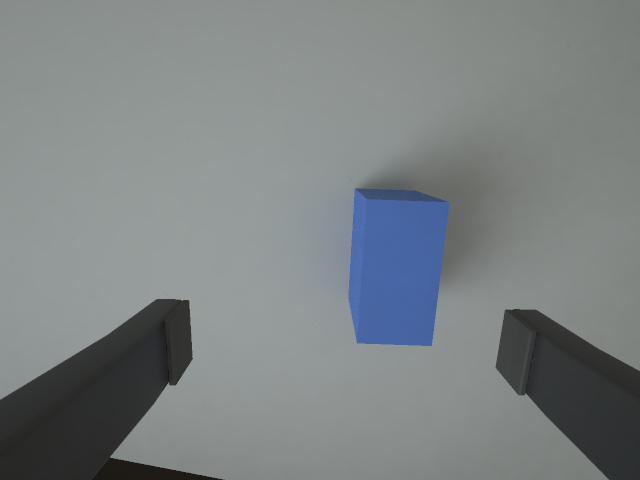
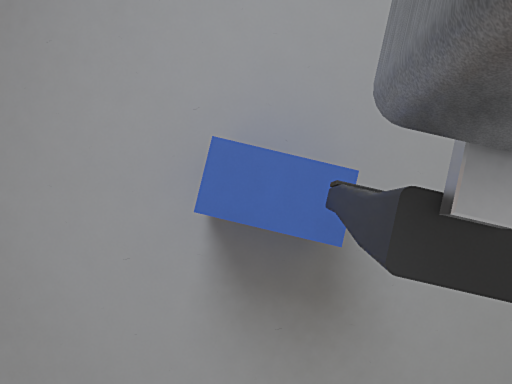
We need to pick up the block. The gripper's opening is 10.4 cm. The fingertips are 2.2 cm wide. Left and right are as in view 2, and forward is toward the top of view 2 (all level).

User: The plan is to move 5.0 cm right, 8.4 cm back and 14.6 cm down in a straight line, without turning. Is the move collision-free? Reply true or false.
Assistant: true
